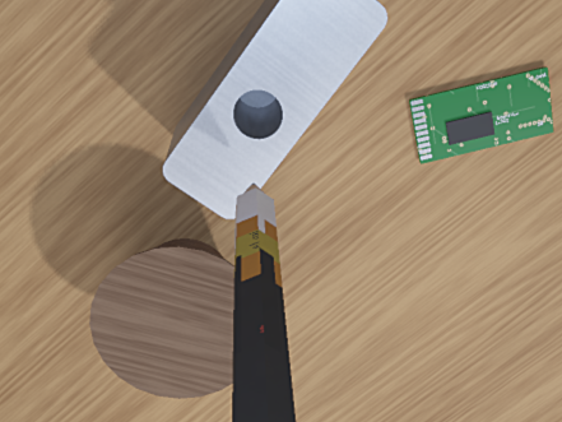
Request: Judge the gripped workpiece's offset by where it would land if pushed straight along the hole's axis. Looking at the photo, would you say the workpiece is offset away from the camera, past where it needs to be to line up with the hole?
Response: Yes
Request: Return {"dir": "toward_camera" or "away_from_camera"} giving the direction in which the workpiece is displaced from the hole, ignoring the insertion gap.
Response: {"dir": "away_from_camera"}
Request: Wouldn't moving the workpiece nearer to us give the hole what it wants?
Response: Yes
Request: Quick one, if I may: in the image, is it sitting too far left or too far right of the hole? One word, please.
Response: left
